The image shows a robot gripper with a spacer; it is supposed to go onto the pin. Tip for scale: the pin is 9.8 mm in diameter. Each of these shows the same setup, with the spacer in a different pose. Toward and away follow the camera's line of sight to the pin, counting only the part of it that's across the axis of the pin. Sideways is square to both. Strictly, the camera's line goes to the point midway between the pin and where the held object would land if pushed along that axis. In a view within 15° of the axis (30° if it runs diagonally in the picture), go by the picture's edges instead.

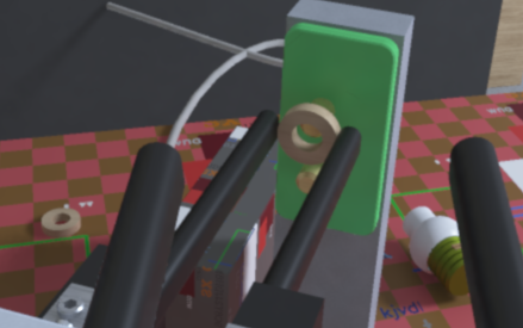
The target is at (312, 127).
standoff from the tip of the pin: 2.0 mm

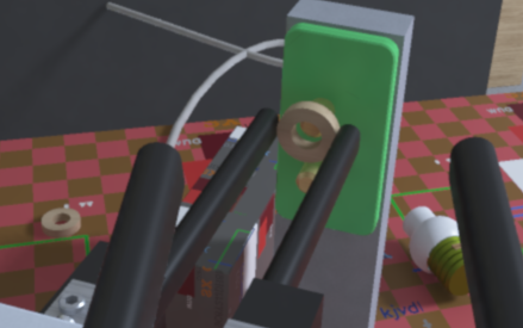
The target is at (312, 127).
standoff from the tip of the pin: 0.7 mm

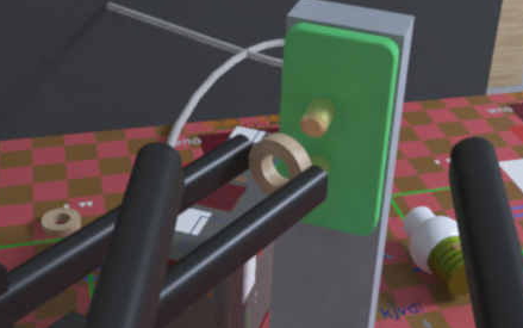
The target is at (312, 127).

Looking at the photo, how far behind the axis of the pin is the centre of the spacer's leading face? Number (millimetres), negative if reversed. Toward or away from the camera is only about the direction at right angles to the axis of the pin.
-2.7
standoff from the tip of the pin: 30.3 mm

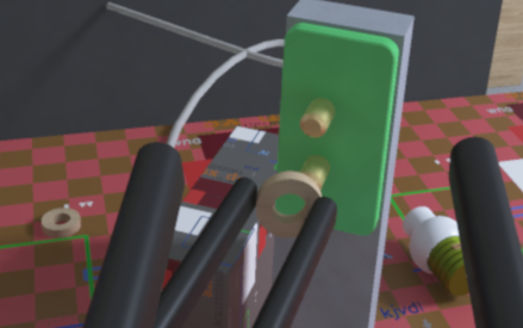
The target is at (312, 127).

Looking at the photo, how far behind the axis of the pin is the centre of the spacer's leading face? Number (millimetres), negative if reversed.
9.8
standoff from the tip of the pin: 30.1 mm

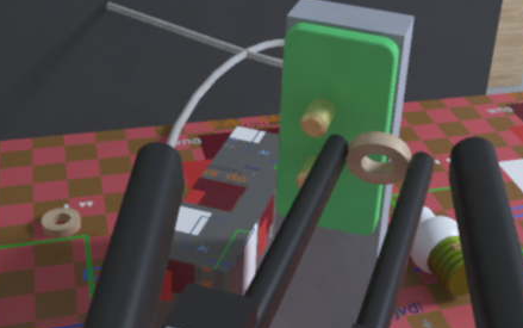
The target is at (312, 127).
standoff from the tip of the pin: 5.5 mm

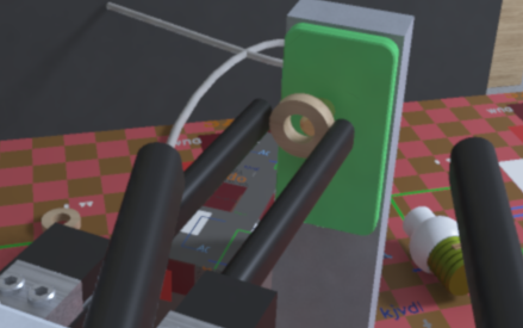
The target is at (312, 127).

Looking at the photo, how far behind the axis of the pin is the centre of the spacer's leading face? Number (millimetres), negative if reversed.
-7.2
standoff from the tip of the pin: 10.2 mm

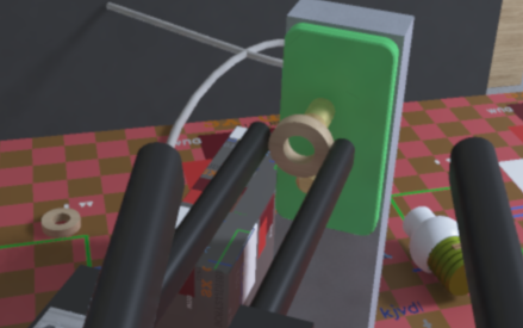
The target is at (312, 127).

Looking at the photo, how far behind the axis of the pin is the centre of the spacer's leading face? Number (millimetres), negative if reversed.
0.0
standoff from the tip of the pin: 10.6 mm

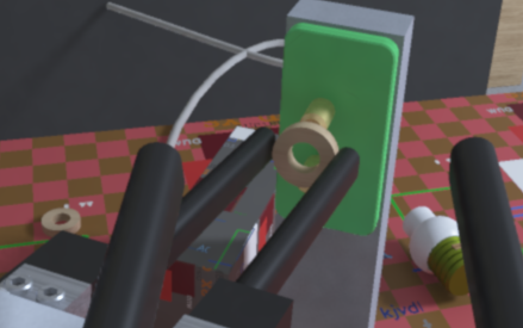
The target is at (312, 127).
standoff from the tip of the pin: 16.0 mm
